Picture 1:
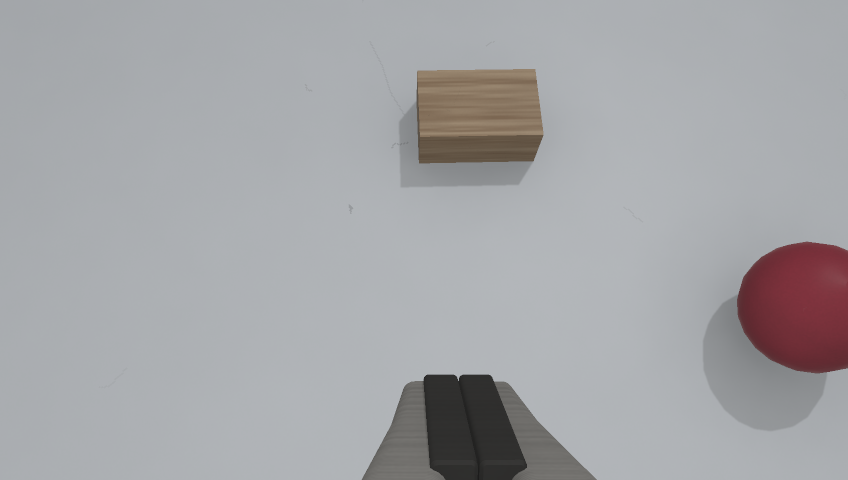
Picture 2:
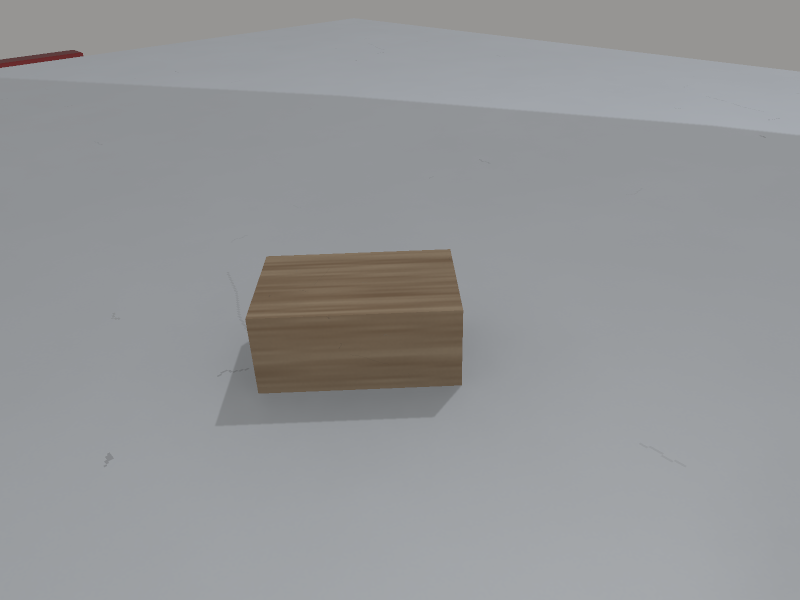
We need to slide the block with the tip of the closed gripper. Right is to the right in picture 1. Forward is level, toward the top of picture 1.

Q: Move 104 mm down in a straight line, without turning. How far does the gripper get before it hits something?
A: All the way
